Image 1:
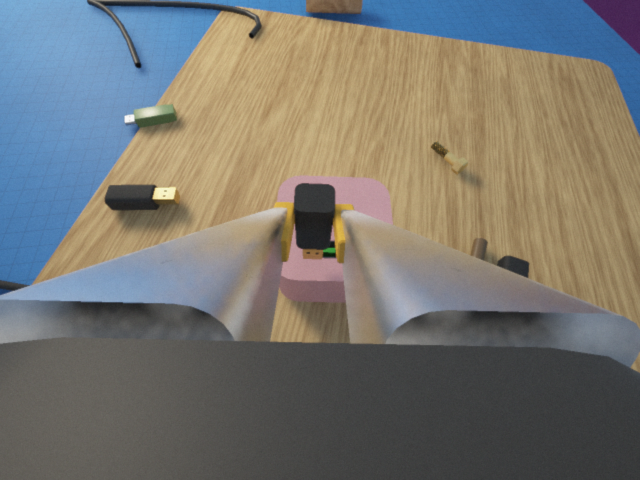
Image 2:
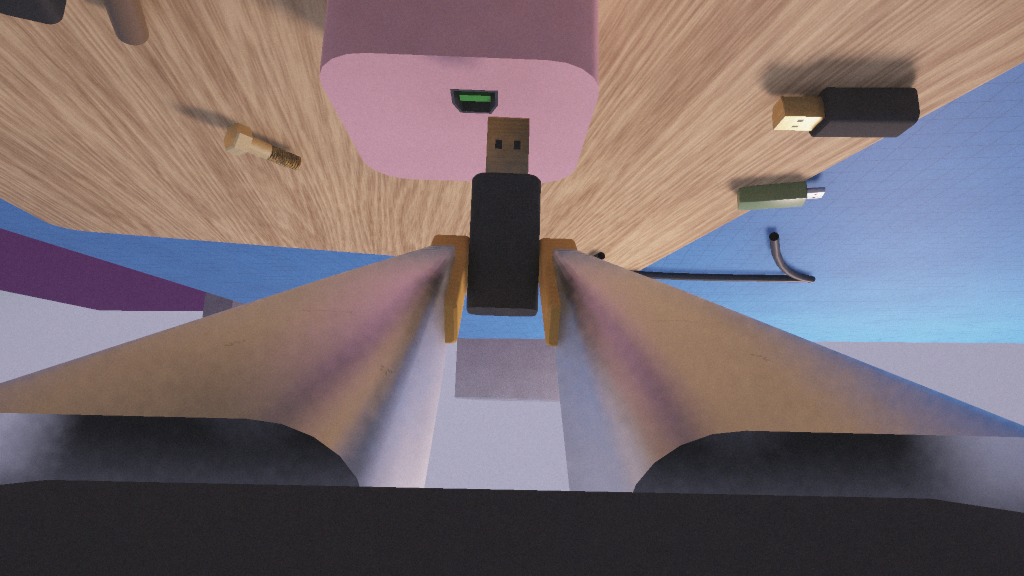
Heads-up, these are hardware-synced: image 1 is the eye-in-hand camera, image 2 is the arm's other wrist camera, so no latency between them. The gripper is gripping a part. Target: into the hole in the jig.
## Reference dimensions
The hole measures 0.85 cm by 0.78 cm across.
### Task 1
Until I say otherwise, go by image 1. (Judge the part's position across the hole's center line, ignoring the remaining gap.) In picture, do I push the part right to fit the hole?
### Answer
Yes
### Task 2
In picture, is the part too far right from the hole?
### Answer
No
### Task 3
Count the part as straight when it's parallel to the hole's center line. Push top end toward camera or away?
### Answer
toward
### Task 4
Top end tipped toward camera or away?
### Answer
away
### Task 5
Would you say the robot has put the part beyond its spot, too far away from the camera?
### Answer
No
